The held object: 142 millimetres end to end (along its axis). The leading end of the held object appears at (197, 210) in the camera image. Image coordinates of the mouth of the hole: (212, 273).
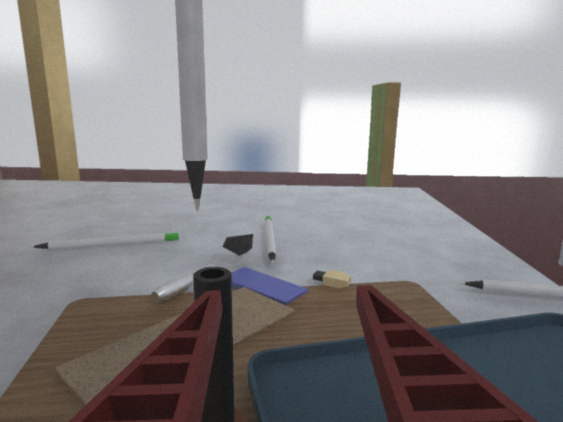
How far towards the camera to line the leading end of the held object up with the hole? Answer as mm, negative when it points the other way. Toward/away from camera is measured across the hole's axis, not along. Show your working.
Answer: Bottom at (197, 210), hole at (212, 273)
Gap along the axis ≈ 27.3 mm
Pushed straight in, it lands at (200, 283)
Its miss has a component of 9.4 px towards the camera
Scale that way ≈ 1.12 px/mm
Offset = 9.4 / 1.12 = 8.4 mm
So: -8.4

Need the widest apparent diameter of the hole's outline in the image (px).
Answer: 25

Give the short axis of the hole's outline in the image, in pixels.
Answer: 10

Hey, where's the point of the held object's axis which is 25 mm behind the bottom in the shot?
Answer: (194, 136)

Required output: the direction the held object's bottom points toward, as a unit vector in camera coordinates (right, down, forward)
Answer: [-0.01, 0.97, 0.26]
